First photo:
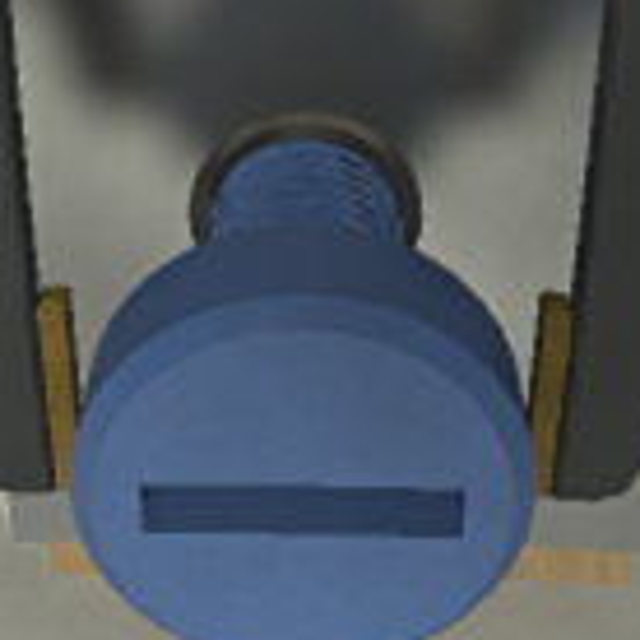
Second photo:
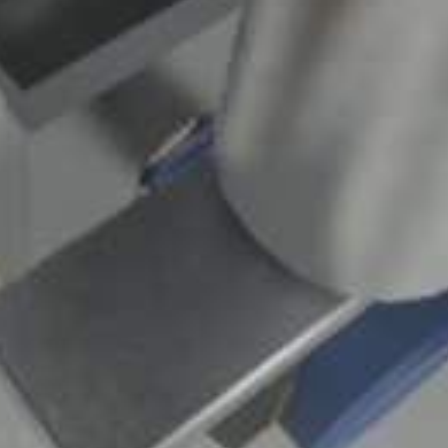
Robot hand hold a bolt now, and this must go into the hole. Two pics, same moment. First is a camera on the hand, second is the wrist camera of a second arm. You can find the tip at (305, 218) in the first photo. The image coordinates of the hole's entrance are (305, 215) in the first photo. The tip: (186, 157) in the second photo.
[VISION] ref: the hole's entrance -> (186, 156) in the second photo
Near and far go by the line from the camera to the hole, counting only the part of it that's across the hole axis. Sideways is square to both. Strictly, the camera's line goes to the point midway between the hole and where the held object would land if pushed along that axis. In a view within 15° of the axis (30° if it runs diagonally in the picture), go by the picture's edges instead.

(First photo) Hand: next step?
It's lined up and straight, so guide it straight in.
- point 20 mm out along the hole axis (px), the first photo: (305, 301)
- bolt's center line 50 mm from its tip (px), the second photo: (380, 369)
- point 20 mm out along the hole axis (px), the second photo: (257, 233)
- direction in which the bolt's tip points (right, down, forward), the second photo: [-0.57, -0.65, 0.50]
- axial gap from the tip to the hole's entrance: 0.2 mm
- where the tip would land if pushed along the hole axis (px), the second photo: (186, 157)
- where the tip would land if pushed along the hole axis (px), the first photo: (305, 217)
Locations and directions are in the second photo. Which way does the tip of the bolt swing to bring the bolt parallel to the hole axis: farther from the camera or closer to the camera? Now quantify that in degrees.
0°
